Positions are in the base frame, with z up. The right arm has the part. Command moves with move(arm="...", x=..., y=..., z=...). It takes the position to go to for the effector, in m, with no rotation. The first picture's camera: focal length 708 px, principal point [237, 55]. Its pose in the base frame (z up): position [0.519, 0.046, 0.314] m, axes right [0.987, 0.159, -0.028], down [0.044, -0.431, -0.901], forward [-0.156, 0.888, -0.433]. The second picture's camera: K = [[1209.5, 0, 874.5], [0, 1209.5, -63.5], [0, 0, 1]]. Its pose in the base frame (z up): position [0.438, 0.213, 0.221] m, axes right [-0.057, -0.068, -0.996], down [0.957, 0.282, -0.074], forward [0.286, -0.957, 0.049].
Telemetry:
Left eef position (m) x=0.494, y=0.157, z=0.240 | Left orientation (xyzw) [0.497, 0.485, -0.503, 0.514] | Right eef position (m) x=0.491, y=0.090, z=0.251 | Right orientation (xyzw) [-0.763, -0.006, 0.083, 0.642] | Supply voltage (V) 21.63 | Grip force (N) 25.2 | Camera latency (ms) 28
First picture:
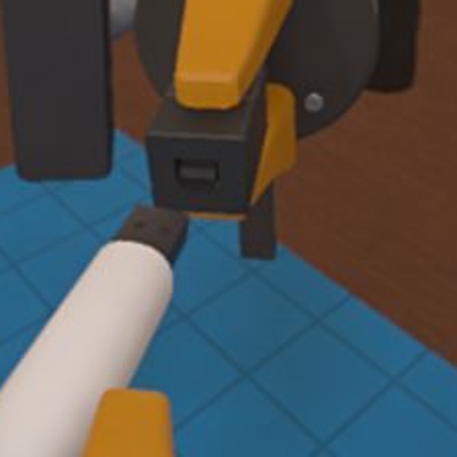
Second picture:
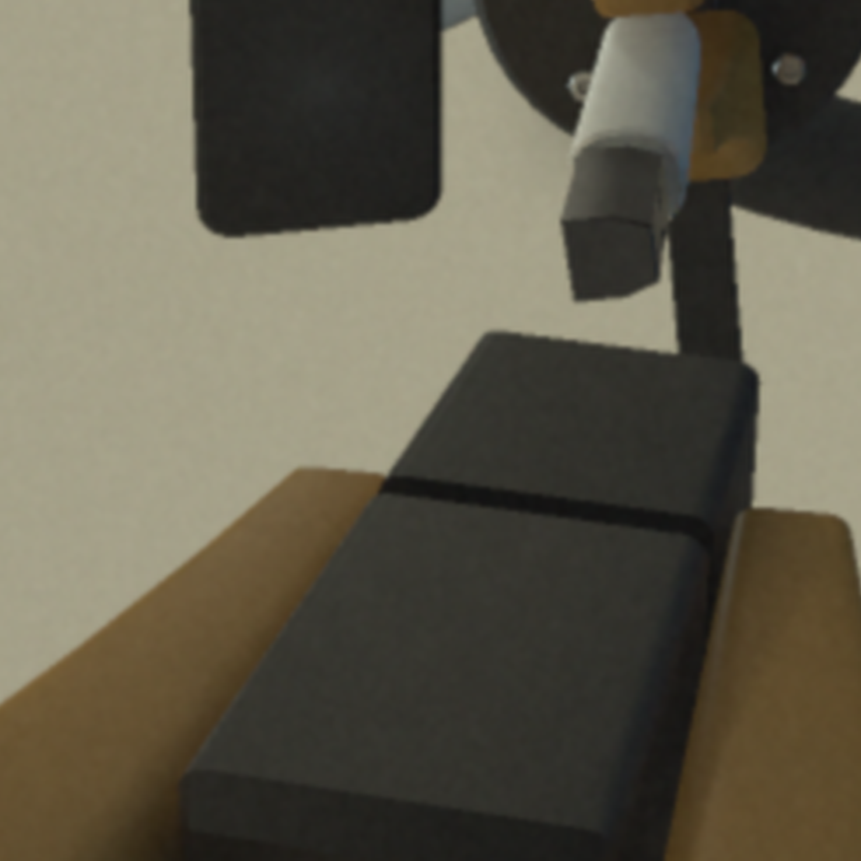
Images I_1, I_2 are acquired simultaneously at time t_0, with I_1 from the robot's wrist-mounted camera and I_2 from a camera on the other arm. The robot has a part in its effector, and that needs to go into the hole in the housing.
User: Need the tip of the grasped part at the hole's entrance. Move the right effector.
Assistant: move(arm="right", x=0.491, y=0.113, z=0.244)
